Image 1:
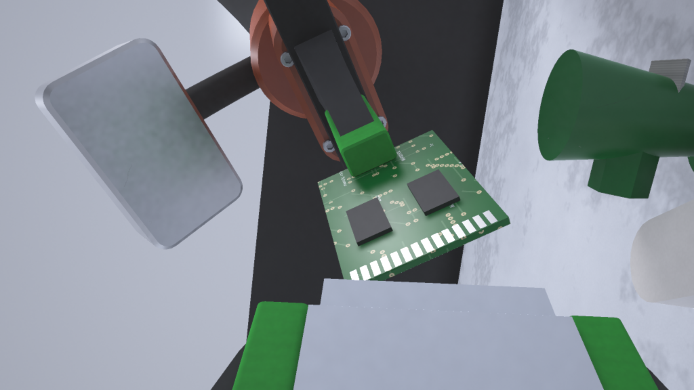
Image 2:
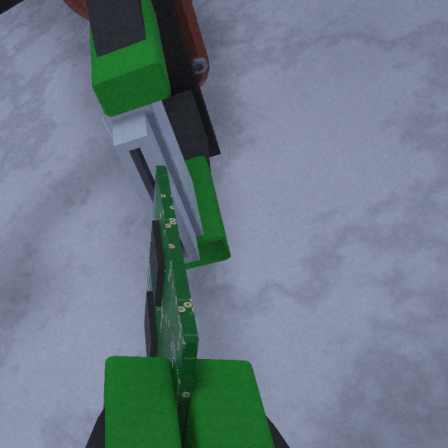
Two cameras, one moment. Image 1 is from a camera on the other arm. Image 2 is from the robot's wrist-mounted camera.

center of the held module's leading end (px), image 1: (428, 257)
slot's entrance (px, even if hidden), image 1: (431, 296)
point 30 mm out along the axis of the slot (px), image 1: (419, 196)
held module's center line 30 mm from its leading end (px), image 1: (386, 177)
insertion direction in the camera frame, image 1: [-0.06, 0.54, -0.84]
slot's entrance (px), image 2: (161, 208)
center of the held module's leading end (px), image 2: (154, 241)
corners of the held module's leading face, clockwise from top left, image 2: (156, 164), (166, 164), (153, 307), (144, 307)
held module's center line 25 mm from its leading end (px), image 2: (167, 342)
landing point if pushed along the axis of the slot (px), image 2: (150, 211)
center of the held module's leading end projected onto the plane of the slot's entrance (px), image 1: (432, 287)

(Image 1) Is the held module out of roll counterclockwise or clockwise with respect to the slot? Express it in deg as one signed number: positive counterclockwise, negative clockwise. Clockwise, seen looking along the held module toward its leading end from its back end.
-22.4

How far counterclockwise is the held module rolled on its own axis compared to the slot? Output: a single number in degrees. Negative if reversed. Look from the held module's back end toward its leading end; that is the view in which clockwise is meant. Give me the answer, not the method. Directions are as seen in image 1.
-22.4

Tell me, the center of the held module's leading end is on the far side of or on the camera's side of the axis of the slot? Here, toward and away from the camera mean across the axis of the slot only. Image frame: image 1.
camera's side

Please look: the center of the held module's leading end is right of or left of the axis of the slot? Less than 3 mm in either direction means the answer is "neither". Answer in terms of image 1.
neither

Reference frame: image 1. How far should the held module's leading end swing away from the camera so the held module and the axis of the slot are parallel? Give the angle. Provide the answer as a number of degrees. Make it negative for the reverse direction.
0.4

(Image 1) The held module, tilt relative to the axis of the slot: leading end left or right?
right

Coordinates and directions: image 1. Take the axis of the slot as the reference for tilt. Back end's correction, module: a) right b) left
a

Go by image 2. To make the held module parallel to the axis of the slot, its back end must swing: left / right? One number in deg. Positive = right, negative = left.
0.0
